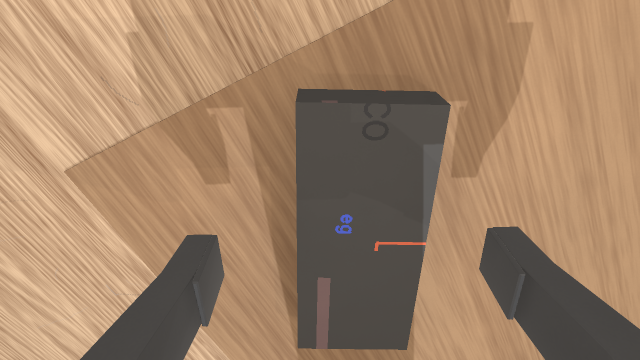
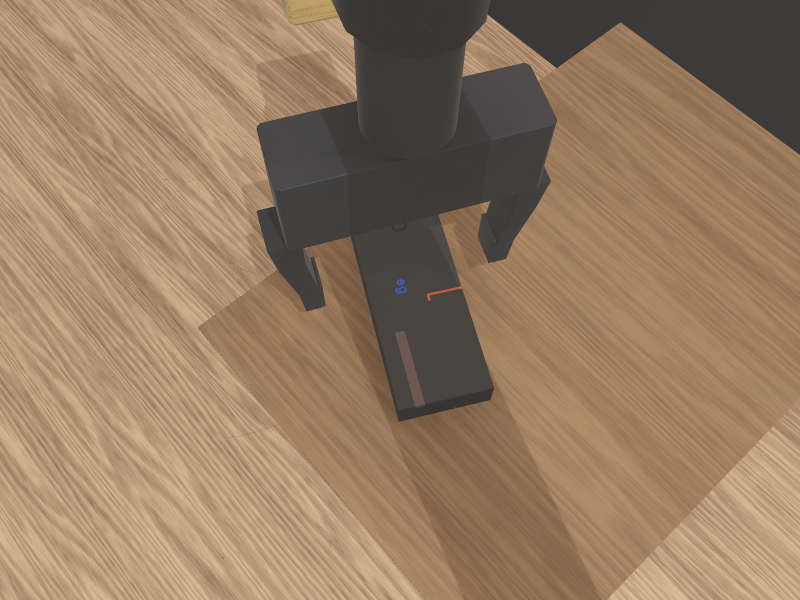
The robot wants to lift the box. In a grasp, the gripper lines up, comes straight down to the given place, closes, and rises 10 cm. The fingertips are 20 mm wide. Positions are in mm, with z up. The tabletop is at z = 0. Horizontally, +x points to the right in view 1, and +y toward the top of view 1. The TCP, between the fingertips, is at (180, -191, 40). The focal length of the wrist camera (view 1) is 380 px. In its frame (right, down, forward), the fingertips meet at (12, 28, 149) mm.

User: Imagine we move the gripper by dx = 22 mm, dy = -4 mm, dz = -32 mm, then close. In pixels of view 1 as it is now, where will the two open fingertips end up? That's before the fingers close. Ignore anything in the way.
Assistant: (285, 219) and (502, 213)

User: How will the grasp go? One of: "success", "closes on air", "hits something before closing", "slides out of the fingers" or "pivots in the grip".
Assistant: success

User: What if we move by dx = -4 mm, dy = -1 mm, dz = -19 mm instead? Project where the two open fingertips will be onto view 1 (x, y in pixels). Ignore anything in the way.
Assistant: (221, 230) and (455, 224)

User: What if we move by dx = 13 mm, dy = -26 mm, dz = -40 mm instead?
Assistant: (269, 246) and (467, 241)
